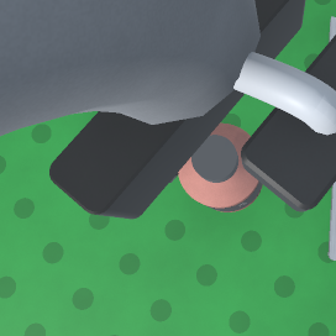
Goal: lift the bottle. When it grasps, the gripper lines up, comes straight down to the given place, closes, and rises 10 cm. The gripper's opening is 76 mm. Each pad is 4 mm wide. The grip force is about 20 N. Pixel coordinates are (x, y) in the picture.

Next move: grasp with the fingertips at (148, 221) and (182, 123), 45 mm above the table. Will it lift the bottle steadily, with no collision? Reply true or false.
false
